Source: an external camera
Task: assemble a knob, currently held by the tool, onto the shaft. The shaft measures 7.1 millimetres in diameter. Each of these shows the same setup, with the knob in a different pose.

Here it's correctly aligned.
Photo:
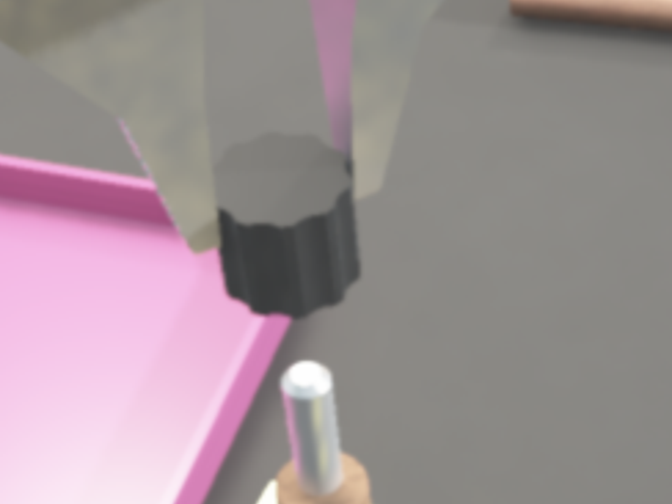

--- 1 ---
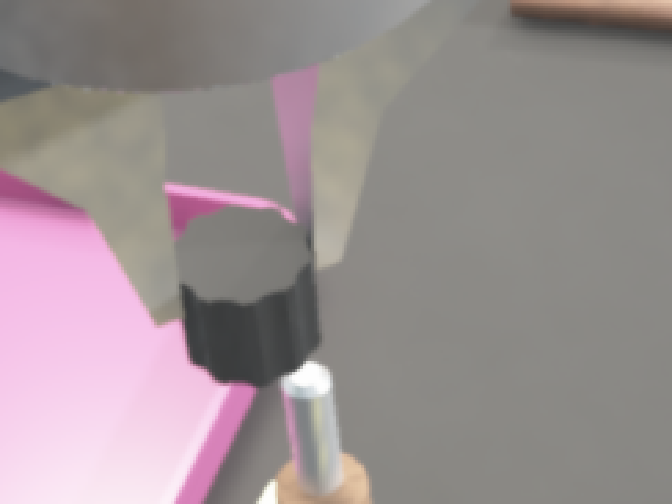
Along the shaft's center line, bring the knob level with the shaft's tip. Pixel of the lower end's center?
x=262, y=389
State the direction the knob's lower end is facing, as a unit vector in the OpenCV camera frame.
[-0.02, 0.66, 0.75]
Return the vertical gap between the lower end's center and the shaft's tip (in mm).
10.9 mm

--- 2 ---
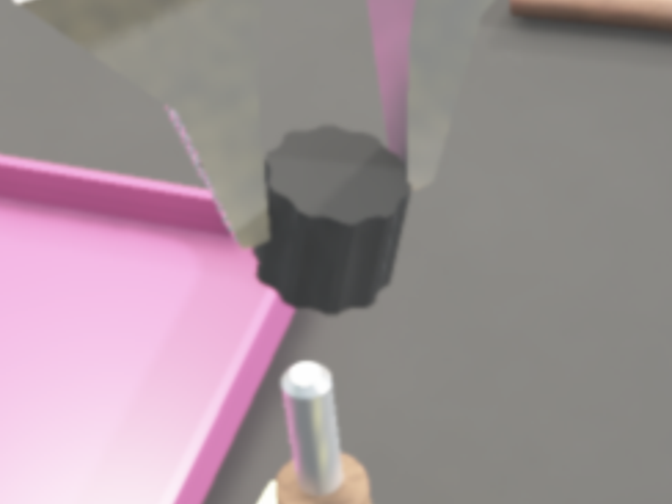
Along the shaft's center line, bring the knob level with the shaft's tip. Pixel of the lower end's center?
x=335, y=378
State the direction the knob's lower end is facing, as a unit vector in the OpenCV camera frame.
[-0.22, 0.67, 0.70]
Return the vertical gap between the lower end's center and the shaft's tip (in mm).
22.6 mm

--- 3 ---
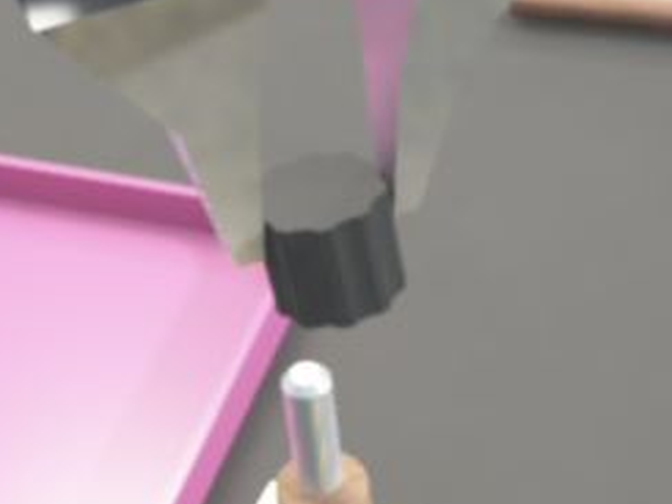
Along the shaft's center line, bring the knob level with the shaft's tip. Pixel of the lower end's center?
x=347, y=355
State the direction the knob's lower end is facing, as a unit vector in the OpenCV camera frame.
[0.11, 0.76, 0.64]
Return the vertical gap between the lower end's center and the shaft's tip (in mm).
14.0 mm

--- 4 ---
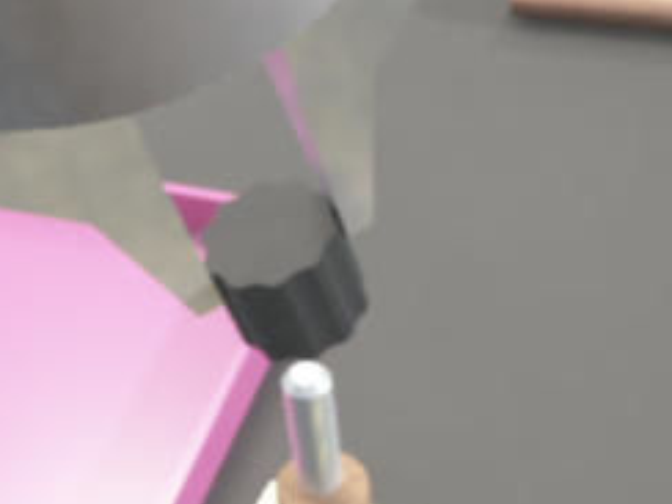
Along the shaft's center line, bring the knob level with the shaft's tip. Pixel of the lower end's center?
x=311, y=368
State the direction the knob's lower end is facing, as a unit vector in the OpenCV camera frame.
[0.18, 0.59, 0.79]
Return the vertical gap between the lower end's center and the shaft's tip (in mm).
12.2 mm

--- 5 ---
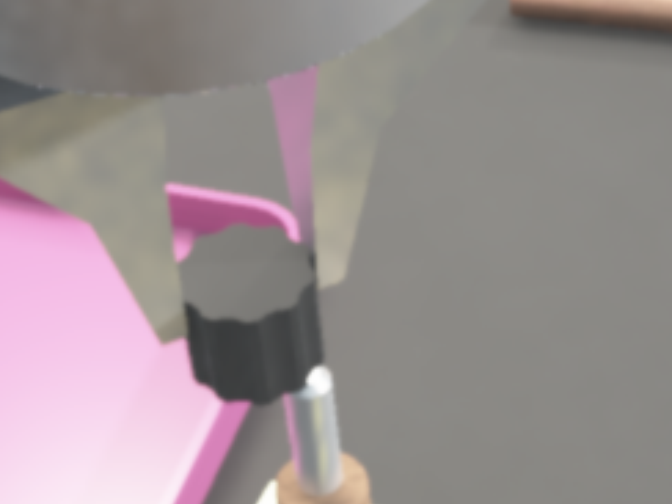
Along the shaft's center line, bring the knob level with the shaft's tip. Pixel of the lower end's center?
x=262, y=388
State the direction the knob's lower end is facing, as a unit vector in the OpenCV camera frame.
[-0.02, 0.68, 0.74]
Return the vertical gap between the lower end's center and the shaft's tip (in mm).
6.8 mm
